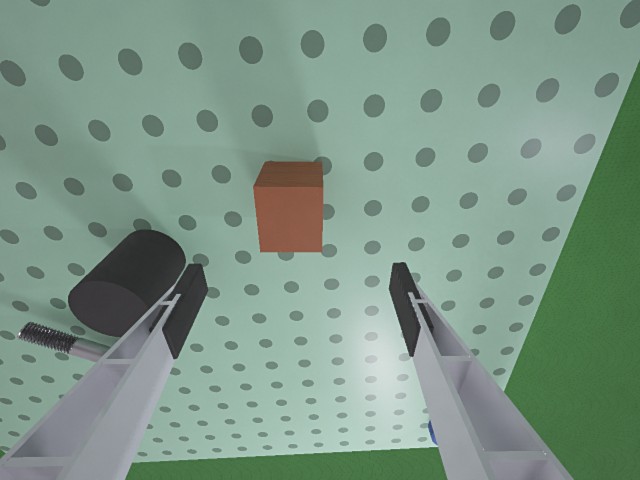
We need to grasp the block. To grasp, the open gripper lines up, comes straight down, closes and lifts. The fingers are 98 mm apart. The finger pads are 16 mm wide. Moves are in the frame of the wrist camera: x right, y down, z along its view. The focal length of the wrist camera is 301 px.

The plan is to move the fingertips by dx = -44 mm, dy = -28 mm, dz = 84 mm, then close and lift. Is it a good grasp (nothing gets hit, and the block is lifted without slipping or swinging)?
No

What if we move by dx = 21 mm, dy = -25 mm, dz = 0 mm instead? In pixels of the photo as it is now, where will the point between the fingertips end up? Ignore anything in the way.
[337, 230]

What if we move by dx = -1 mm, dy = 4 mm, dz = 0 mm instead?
[295, 285]
